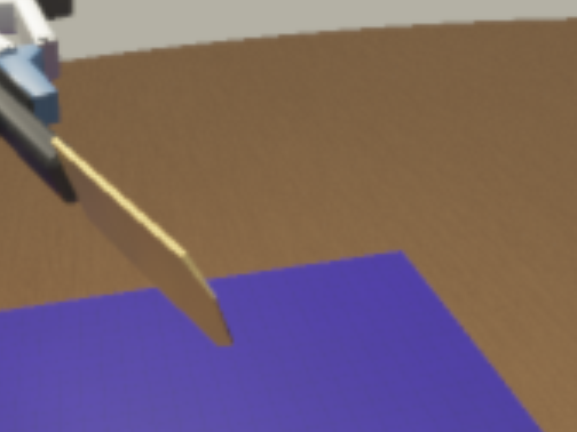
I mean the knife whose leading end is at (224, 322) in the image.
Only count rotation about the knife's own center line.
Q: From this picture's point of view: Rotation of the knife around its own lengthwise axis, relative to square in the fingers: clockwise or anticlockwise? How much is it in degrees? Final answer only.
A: Anticlockwise, 16.8°

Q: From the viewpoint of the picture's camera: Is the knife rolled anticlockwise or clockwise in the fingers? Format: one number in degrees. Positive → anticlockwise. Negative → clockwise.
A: 16.8

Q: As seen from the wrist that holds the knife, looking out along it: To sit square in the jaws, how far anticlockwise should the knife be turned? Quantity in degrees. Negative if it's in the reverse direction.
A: 16.8

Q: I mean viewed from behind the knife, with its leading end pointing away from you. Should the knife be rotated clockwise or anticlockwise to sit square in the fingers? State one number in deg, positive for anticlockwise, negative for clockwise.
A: 16.8
